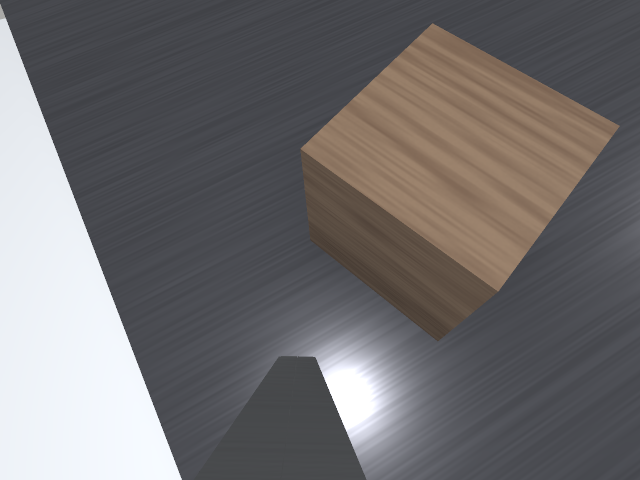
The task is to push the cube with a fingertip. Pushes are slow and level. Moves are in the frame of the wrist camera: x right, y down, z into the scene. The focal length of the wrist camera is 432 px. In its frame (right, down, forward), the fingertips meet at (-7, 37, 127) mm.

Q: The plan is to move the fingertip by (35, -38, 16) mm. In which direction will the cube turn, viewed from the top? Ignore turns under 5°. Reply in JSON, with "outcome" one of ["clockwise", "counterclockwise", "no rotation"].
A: {"outcome": "no rotation"}

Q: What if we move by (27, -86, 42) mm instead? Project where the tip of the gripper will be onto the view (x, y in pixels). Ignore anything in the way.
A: (372, 114)
